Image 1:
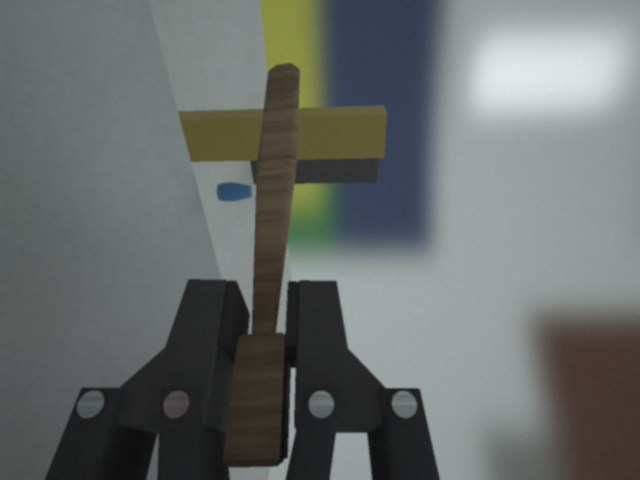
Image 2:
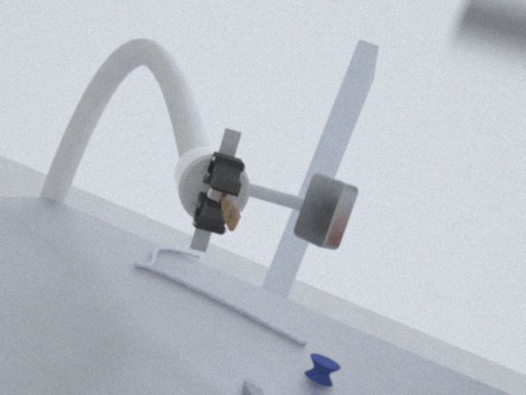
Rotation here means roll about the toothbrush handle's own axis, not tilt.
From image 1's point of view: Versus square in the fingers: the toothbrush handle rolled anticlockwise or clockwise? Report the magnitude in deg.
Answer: 9° anticlockwise
